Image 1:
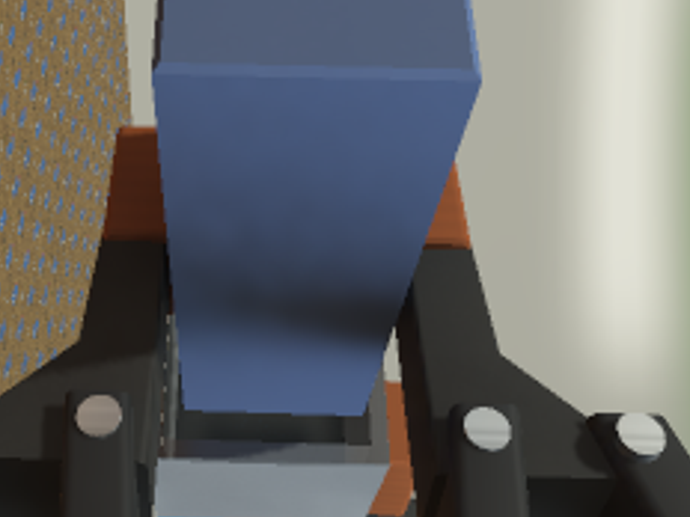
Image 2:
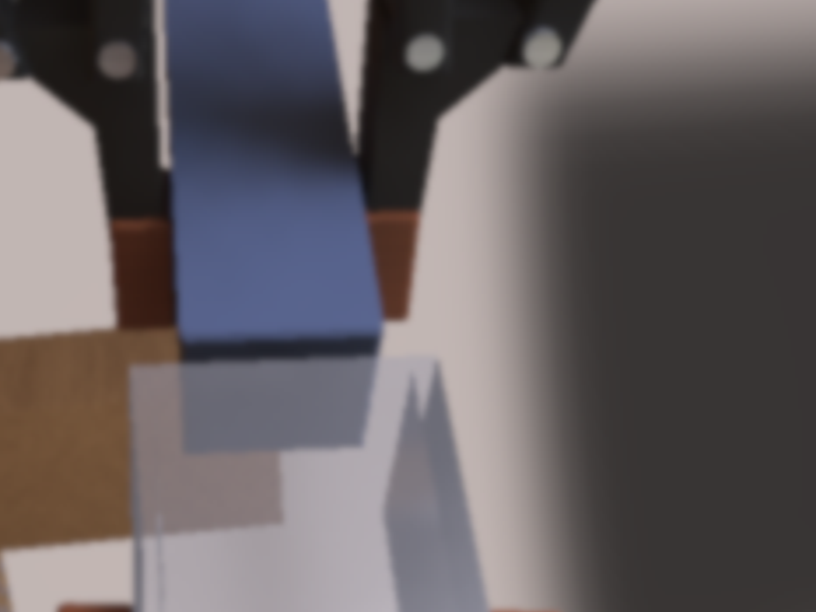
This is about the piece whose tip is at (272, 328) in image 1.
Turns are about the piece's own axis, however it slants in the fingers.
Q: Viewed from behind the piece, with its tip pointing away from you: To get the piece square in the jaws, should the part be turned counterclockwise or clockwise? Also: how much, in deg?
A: 0 degrees
